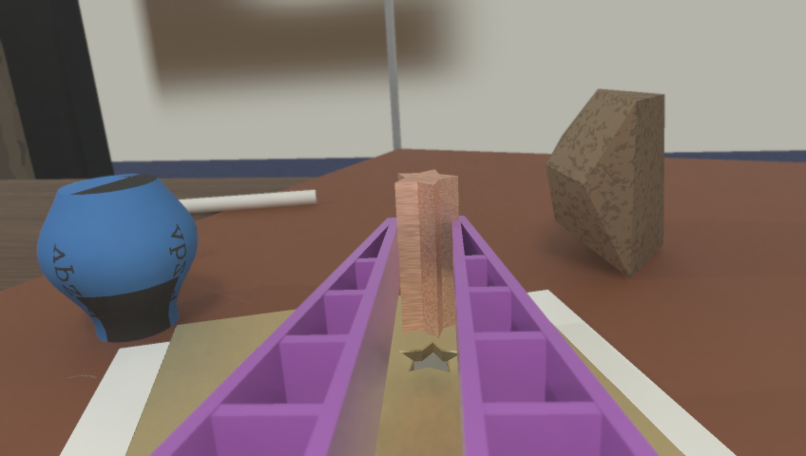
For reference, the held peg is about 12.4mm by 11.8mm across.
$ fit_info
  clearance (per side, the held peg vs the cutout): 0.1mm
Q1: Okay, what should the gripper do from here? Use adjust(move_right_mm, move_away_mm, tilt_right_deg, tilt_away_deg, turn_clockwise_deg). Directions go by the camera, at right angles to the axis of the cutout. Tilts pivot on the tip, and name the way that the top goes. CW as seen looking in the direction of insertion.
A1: adjust(0.0, 0.0, 0, 1, -15)
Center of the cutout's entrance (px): [430, 357]
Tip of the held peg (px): [429, 323]
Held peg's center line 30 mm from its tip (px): [424, 184]
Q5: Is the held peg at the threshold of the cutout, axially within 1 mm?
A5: No
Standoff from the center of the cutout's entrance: 8 mm
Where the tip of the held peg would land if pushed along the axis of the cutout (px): [430, 356]
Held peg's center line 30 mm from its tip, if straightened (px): [422, 183]
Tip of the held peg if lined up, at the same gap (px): [429, 323]
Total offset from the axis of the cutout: 0 mm
